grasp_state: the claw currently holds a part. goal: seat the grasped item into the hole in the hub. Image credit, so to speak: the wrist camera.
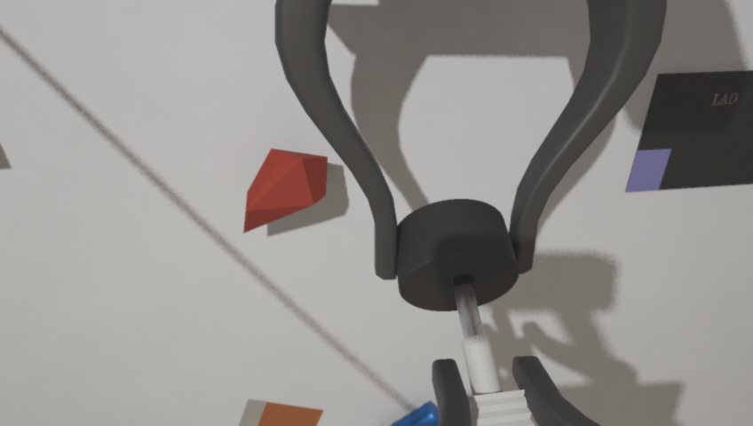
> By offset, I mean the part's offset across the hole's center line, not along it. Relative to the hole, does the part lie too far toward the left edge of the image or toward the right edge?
It lies too far toward the left edge.
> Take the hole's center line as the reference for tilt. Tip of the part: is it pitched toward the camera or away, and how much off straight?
Toward, 6.9°
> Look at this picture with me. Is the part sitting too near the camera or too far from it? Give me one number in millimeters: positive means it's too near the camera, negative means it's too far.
-1 mm
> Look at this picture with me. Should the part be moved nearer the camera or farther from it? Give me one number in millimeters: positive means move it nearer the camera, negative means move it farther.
+1 mm
